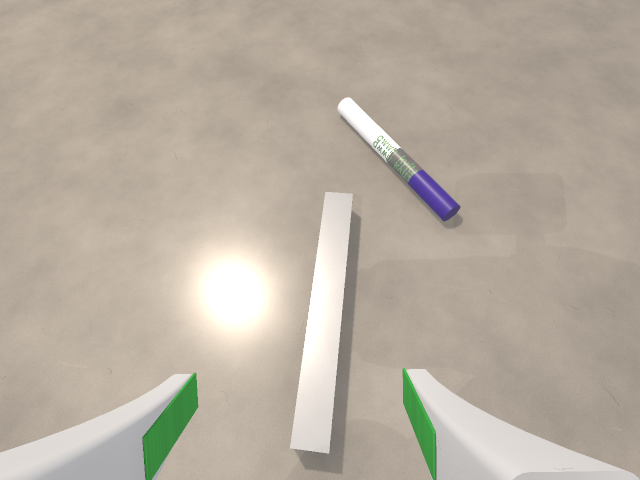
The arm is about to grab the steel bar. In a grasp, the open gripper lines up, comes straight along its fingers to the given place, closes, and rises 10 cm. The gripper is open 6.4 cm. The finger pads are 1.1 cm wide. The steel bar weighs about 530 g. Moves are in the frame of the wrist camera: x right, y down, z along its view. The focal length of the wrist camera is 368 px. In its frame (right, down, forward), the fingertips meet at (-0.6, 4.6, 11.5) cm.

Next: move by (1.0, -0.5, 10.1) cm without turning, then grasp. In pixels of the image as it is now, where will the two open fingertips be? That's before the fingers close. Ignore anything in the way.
(271, 310) and (380, 307)

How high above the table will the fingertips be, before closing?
2.8 cm

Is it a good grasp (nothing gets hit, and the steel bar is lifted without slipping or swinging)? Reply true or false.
false

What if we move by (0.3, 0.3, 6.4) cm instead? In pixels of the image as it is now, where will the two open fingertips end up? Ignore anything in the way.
(246, 343) and (378, 340)

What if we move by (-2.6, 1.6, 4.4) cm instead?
(170, 385) and (319, 382)

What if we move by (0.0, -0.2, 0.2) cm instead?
(199, 381) and (401, 377)
